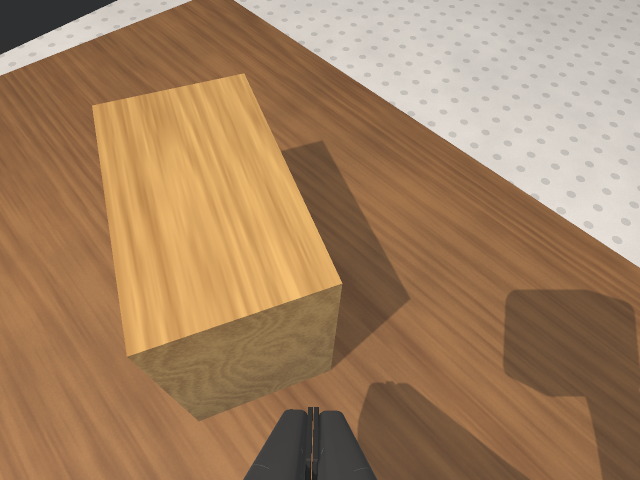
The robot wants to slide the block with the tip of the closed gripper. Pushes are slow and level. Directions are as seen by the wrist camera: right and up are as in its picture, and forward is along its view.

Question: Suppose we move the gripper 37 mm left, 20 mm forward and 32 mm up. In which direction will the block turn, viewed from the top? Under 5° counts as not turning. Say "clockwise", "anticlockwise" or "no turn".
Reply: clockwise

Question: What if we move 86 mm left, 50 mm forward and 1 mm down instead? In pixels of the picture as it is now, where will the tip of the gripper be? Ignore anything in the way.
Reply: (89, 374)

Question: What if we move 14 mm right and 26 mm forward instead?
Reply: (358, 397)

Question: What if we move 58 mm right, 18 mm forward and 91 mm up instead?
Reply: (502, 109)

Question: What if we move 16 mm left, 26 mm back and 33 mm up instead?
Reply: (231, 330)
